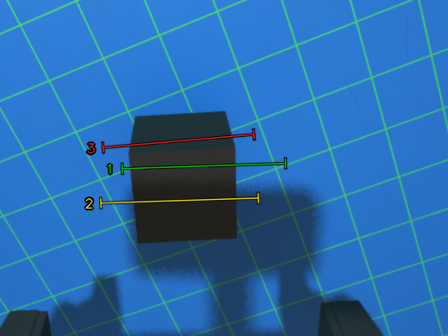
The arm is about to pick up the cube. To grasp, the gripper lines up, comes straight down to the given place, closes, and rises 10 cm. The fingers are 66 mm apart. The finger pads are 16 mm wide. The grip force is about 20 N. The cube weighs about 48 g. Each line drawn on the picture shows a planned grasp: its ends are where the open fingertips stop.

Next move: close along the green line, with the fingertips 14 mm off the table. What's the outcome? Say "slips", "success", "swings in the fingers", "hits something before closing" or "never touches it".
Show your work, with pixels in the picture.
Open fingertips: (122, 168) and (285, 163)
Way in: clear.
The fingers overlap it by 24 mm from their tips.
Width at the pads: 37 mm
Once gripped, the pads press on it head-on.
Weight: about 48 g
Center of mass: (183, 174), 1 mm horizontally from the middle of where it's gripped
The pads can hold that.
Answer: success
